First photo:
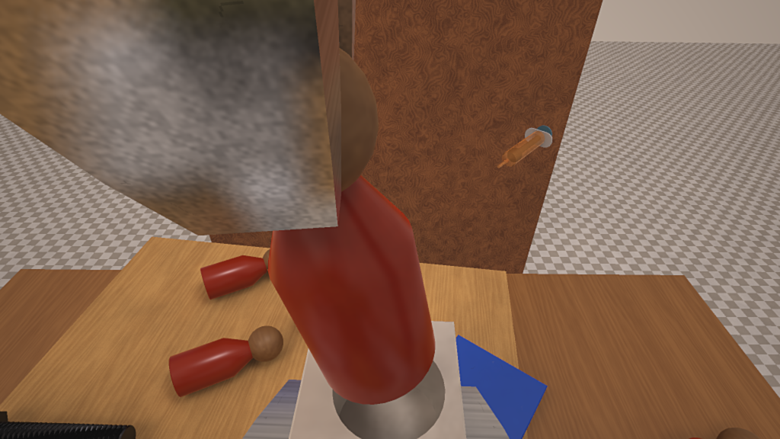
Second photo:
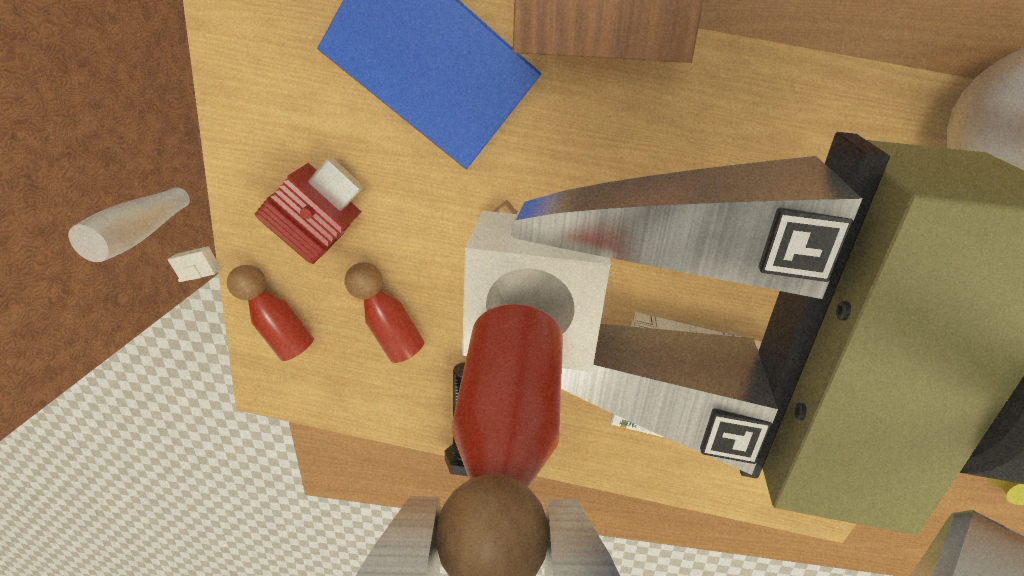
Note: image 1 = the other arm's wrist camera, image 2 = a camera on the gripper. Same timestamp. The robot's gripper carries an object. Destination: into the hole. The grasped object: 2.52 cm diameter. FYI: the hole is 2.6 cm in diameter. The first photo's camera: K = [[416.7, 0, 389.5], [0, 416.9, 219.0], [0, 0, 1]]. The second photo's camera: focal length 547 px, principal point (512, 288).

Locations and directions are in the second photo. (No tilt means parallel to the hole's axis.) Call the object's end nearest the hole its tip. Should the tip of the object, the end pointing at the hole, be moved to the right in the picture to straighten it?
Yes
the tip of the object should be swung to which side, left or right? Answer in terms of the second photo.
right
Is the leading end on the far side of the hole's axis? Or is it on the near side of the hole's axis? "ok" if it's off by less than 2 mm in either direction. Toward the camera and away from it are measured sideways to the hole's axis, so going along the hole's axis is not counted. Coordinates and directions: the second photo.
Far side
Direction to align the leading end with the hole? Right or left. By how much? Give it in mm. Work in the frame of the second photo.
Right, 1.9 mm
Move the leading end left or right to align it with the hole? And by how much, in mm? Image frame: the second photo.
Right, 1.9 mm
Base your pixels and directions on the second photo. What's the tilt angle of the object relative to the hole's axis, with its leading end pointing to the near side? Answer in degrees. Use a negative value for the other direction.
11
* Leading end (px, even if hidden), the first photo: (378, 348)
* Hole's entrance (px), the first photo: (388, 387)
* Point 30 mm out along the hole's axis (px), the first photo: (390, 301)
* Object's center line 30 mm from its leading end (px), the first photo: (342, 251)
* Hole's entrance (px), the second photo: (529, 308)
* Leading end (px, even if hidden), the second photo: (517, 337)
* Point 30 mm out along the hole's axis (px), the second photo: (517, 371)
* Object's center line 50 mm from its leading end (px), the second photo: (495, 510)
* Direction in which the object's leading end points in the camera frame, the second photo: [0.10, -0.65, 0.75]
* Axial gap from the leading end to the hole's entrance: 11.8 mm
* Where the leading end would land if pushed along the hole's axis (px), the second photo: (522, 314)
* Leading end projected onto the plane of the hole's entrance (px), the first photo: (378, 378)
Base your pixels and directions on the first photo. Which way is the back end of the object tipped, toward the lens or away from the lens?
Toward the lens
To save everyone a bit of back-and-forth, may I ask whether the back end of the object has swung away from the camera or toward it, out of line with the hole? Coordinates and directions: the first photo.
Toward
